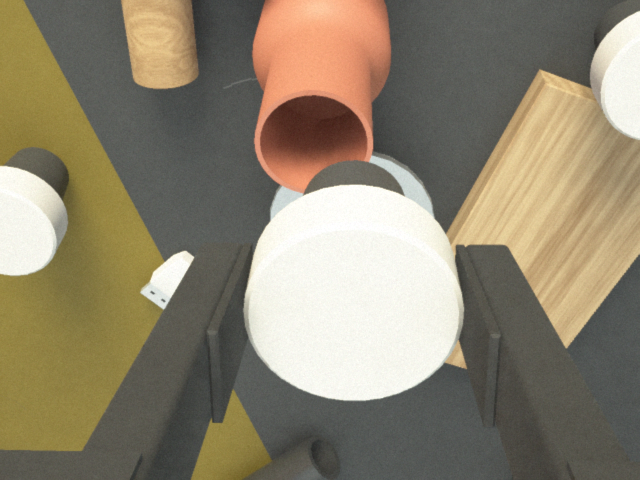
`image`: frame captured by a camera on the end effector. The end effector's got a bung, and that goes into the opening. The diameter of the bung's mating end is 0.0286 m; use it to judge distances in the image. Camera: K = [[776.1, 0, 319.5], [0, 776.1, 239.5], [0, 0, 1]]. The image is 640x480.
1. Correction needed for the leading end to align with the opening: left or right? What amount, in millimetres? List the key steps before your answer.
Leading end at [353, 207], opening at [313, 144]
Gap along the axis ≈ 33.7 mm
Pushed straight in, it lands at [354, 137]
Its miss has a component of 40.1 px right
Scale that way ≈ 3.76 px/mm
Offset = 40.1 / 3.76 = 10.7 mm
So: 10.7 mm left
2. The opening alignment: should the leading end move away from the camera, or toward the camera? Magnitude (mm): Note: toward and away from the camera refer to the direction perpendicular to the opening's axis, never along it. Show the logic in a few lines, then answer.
Leading end at [353, 207], opening at [313, 144]
Gap along the axis ≈ 33.7 mm
Pushed straight in, it lands at [354, 137]
Its miss has a component of 9.5 px toward the camera
Scale that way ≈ 3.32 px/mm
Offset = 9.5 / 3.32 = 2.9 mm
So: 2.9 mm away
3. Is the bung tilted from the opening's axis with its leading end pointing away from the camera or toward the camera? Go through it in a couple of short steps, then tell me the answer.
Leading end at [353, 207]
30 mm back along its center line: [353, 279]
If it were straight, that would be at [353, 291]
The difference has a component of 11.8 px toward the camera
At about 3.92 px/mm, that's 11.8 / 3.92 = 3.0 mm
Its tail end leans asin(3.0 / 30) = 6° that way, so its leading end points away from the camera
So: away
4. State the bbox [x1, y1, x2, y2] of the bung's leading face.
[301, 160, 405, 252]
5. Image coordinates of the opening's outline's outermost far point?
[312, 190]
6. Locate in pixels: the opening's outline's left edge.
[259, 141]
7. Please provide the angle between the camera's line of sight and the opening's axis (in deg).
29
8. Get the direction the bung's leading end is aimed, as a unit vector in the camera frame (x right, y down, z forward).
[0.04, -0.50, 0.86]
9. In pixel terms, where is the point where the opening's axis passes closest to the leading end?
[307, 215]
